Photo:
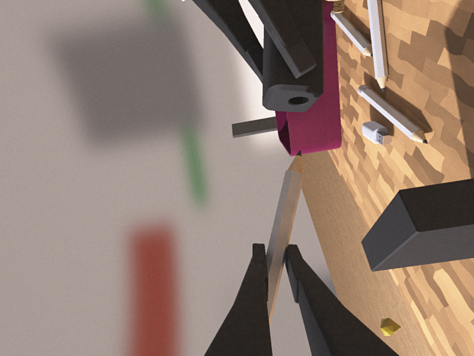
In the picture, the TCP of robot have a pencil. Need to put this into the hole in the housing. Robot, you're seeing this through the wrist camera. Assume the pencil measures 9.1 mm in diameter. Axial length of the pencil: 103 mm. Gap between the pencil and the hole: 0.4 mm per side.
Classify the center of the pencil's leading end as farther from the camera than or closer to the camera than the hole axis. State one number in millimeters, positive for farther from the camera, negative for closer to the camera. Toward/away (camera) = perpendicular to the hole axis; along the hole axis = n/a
-3.4

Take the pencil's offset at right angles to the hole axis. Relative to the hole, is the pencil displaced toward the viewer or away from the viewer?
Toward the viewer

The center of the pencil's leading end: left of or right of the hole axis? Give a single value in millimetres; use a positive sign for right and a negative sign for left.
0.7

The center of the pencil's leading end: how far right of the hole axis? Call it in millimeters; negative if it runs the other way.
0.7

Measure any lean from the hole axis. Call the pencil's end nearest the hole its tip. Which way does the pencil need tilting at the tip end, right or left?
Left

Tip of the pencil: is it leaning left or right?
Right.
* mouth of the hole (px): (298, 101)
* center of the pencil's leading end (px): (300, 150)
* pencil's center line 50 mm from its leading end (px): (276, 254)
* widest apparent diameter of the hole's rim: 20 px
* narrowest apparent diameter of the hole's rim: 8 px
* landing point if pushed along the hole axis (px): (300, 98)
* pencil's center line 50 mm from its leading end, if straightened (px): (299, 258)
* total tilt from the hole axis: 12°
